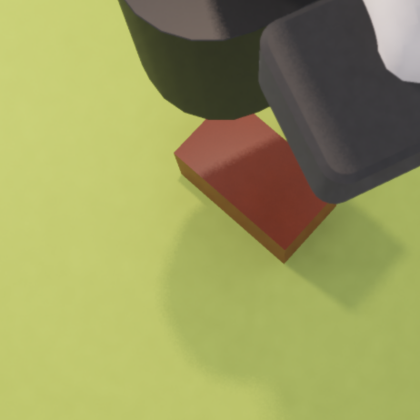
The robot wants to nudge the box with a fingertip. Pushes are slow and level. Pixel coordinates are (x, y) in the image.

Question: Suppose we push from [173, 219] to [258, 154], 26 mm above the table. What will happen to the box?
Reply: It slides, and turns clockwise by about 40° (seen from above).
